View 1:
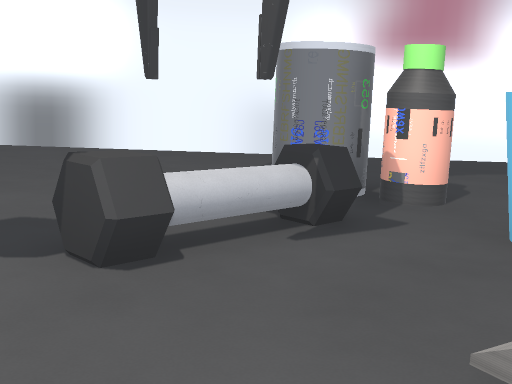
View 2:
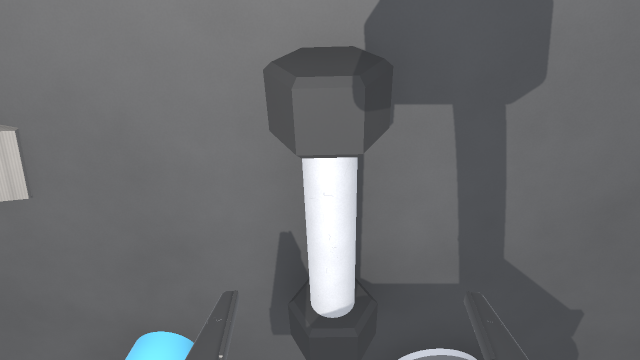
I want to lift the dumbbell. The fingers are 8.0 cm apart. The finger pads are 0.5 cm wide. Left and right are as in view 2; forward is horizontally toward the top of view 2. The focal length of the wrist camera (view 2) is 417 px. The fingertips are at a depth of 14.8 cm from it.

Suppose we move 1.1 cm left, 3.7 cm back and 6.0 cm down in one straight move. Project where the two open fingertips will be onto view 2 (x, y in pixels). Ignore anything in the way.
(245, 256) and (398, 256)

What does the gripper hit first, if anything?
Nothing
